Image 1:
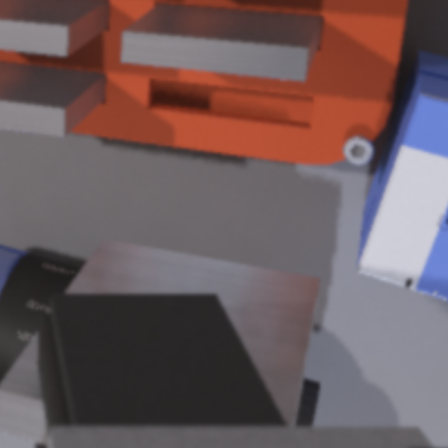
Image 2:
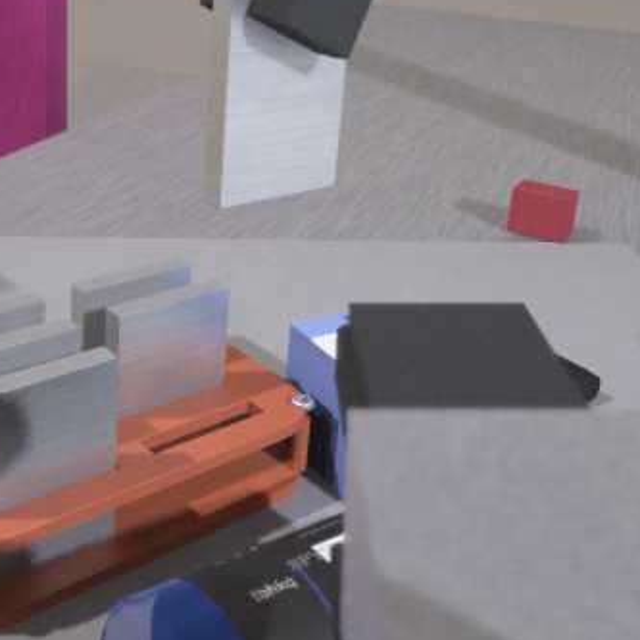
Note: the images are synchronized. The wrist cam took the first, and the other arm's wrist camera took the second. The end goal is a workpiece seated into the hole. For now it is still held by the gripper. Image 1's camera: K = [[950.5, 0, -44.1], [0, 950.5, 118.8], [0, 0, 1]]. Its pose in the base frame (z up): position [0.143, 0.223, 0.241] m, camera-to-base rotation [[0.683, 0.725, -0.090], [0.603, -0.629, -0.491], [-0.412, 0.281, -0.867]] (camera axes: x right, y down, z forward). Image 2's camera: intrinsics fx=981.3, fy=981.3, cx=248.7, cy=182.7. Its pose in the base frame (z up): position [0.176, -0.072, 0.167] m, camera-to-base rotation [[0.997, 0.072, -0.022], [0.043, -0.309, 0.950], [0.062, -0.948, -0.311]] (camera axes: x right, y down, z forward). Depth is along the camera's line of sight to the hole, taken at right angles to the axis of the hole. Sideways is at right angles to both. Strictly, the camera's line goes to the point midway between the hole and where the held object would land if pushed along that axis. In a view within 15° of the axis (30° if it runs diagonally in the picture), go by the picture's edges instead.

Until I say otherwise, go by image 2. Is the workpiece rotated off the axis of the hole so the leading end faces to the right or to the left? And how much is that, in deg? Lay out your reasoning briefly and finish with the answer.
Leading end at (271, 193)
30 mm back along its center line: (280, 71)
If it were straight, that would be at (280, 71)
The difference has a component of 0.0 px to the left
At about 4.3 px/mm, that's 0.0 / 4.3 = 0.0 mm
Its tail end leans asin(0.0 / 30) = 0° that way
Answer: 0°

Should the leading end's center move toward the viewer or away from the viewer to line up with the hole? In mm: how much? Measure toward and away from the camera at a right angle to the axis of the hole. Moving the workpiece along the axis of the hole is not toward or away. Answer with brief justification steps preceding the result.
Image 2: leading end at (271, 193), hole at (204, 424)
Image 1: leading end at (205, 274), hole at (227, 102)
Let g be the gap along the axis, d the offset away from image 2's camera, and s the offset to the right in image 2
s ≈ 13.2 mm
In image 2 it looks 55.1 mm out along the axis: 0.85 g + 0.53 d - 0.02 s = 55.1
In image 1 it looks 27.0 mm out along the axis: 0.31 g - 0.92 d + 0.25 s = 27.0
Solving: g = 67.1 mm, d = -3.2 mm
Answer: 3.2 mm away

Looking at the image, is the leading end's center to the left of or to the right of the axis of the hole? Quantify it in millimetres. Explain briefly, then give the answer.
Leading end at (271, 193), hole at (204, 424)
Gap along the axis ≈ 67.2 mm
Pushed straight in, it lands at (253, 434)
Its miss has a component of 49.7 px to the right
Scale that way ≈ 3.78 px/mm
Offset = 49.7 / 3.78 = 13.1 mm
Answer: 13.1 mm right
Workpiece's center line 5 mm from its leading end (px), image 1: (200, 287)
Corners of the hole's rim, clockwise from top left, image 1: (150, 78), (313, 96), (310, 128), (148, 108)
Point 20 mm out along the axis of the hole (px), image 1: (212, 127)
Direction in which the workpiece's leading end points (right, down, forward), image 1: [0.41, -0.28, 0.87]
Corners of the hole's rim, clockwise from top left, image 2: (138, 439), (249, 399), (266, 410), (154, 453)
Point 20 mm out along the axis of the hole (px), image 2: (208, 357)
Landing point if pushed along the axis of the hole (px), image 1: (259, 151)
